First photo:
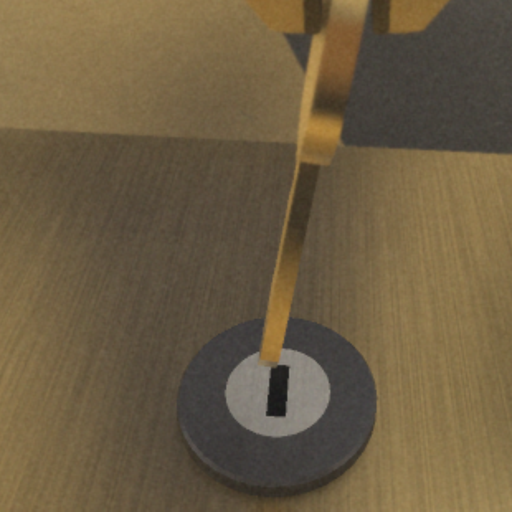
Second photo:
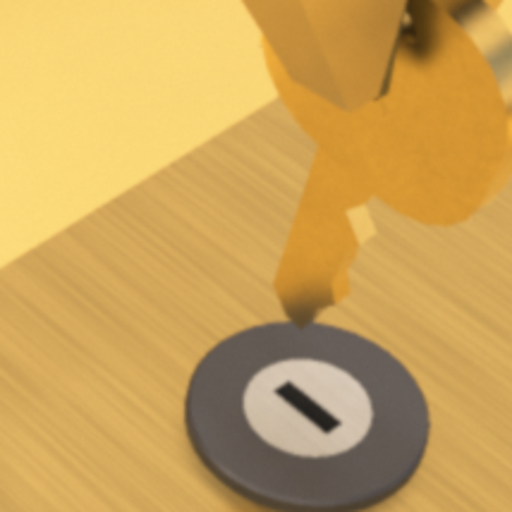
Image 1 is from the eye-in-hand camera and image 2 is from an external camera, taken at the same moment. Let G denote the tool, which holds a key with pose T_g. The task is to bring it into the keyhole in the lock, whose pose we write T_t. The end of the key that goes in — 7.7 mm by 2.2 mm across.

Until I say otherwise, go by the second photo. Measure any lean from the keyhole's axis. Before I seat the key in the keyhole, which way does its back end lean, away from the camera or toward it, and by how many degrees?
Toward the camera, by 12 degrees.

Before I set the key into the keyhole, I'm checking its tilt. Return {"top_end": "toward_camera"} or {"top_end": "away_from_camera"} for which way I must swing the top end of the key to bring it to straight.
{"top_end": "away_from_camera"}

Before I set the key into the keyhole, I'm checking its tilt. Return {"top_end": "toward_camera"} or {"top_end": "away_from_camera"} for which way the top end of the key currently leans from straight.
{"top_end": "toward_camera"}

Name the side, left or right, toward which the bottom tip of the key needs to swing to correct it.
right

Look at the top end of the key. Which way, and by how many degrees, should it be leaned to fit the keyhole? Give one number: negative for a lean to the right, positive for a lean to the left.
+4°

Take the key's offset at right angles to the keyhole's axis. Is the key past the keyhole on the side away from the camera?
Yes

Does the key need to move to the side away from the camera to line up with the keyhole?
No

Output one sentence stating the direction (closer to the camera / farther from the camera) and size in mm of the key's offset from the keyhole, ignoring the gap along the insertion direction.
The key is 3.4 mm farther from the camera.

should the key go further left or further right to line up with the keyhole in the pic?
further right

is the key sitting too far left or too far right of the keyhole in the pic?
too far left
